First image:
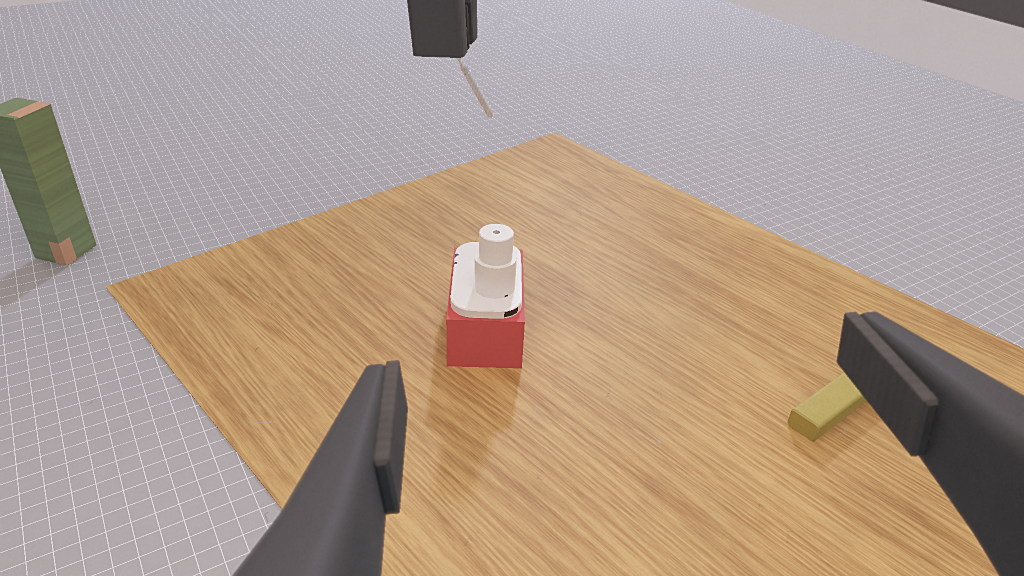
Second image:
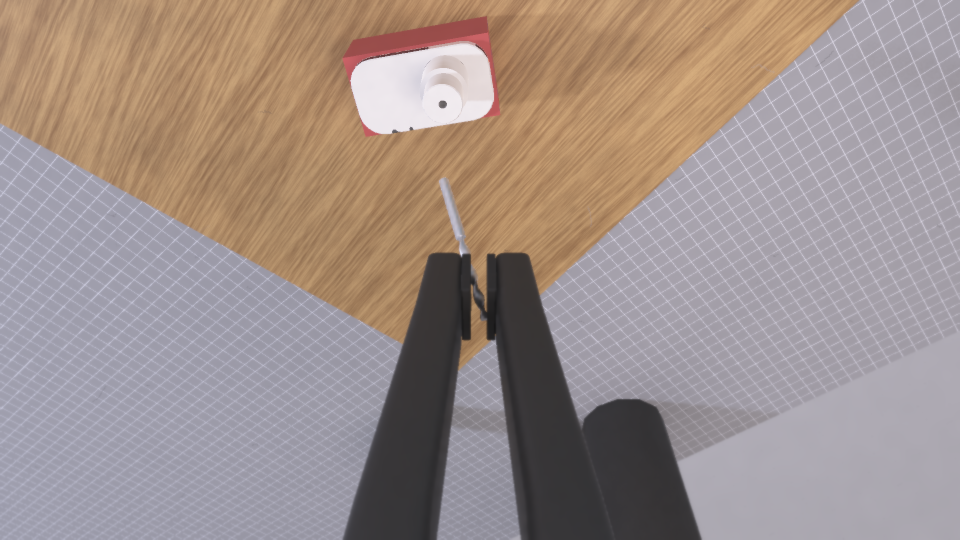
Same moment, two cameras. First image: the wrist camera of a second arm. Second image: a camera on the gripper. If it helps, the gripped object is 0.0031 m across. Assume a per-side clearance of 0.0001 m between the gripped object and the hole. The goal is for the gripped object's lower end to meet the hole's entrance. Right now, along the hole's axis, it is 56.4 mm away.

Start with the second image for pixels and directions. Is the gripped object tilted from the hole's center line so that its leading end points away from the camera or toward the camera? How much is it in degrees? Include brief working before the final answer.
Leading end at (443,180)
30 mm back along its center line: (467,260)
If it were straight, that would be at (439,231)
The difference has a component of 34.2 px away from the camera
At about 2.95 px/mm, that's 34.2 / 2.95 = 11.6 mm
Its back end leans asin(11.6 / 30) = 23° that way, so its leading end points toward the camera
Answer: Toward, 23 deg
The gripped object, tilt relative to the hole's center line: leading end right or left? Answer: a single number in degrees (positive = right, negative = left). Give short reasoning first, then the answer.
Leading end at (443,180)
30 mm back along its center line: (467,260)
If it were straight, that would be at (439,231)
The difference has a component of 32.9 px right
At about 3.54 px/mm, that's 32.9 / 3.54 = 9.3 mm
Its back end leans asin(9.3 / 30) = 18° that way, so its leading end points left
Answer: -18
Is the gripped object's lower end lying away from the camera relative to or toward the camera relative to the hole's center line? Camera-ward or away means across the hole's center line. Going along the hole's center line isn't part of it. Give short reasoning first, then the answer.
The second image: leading end at (443,180), hole at (442,104)
The first image: leading end at (491,115), hole at (496,232)
Let g be the gap along the axis, d the offset away from the second image's camera, and s the offset to the right in the second image
s ≈ 2.9 mm
In the second image it looks 22.7 mm out along the axis: 0.35 g + 0.94 d - 0.02 s = 22.7
In the first image it looks 47.5 mm out along the axis: 0.86 g + 0.15 d - 0.49 s = 47.5
Solving: g = 56.3 mm, d = 3.2 mm
Answer: Away
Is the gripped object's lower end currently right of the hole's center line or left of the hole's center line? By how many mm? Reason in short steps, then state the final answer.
Leading end at (443,180), hole at (442,104)
Gap along the axis ≈ 56.4 mm
Pushed straight in, it lands at (449,112)
Its miss has a component of 7.5 px right
Scale that way ≈ 2.58 px/mm
Offset = 7.5 / 2.58 = 2.9 mm
Answer: Right, 2.9 mm
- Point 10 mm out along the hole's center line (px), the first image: (497,212)
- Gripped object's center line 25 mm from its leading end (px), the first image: (463,65)
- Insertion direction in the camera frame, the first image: [-0.04, 0.82, 0.58]
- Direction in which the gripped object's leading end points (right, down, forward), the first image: [0.42, 0.62, 0.66]
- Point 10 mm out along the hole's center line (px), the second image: (441,114)
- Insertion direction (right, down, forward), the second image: [-0.01, -0.59, 0.81]
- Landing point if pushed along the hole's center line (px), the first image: (488,233)
